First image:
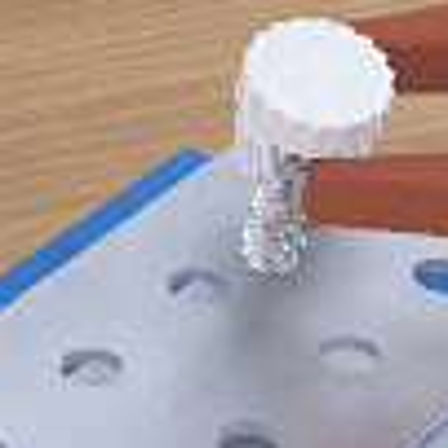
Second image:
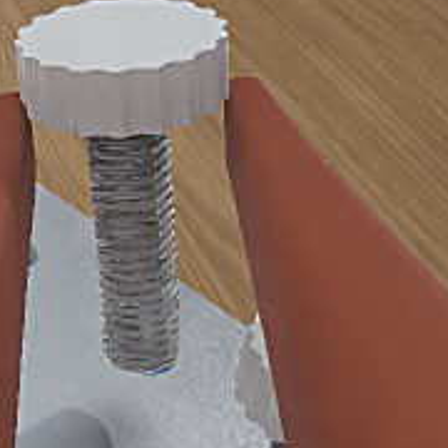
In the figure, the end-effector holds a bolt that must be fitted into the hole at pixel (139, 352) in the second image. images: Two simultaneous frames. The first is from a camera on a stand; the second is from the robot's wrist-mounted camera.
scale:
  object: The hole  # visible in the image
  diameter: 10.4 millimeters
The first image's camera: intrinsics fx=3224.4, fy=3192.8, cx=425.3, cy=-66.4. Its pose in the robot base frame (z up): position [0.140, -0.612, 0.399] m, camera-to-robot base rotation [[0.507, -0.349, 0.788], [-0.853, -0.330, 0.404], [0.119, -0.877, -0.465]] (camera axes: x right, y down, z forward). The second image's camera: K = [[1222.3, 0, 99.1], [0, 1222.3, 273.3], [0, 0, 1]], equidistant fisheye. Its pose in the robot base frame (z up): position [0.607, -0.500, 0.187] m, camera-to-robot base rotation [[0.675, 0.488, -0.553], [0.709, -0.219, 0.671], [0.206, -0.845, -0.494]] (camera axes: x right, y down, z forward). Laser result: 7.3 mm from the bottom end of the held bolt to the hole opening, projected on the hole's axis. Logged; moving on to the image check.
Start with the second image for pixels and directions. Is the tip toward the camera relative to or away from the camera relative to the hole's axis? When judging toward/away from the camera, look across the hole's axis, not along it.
Toward

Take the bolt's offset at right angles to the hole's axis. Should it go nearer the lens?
No

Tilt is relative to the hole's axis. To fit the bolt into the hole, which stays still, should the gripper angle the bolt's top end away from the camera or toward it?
Angle the top end 4 degrees away from the camera.

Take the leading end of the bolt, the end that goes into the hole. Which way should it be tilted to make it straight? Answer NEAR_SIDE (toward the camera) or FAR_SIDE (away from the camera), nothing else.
NEAR_SIDE

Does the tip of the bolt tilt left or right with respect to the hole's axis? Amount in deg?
16° right

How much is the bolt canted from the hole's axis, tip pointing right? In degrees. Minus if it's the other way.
16
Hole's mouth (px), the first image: [198, 286]
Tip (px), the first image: [269, 251]
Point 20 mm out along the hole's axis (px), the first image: [209, 185]
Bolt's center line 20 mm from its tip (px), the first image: [291, 172]
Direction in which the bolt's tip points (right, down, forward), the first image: [-0.21, 0.71, 0.67]
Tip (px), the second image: [142, 353]
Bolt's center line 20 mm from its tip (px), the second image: [133, 218]
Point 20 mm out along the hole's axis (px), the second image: [172, 229]
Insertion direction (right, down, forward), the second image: [-0.21, 0.84, 0.49]
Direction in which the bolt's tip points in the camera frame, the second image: [0.07, 0.85, 0.52]
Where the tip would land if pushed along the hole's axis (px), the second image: [130, 397]
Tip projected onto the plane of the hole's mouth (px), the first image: [265, 287]

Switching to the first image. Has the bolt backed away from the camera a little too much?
Yes
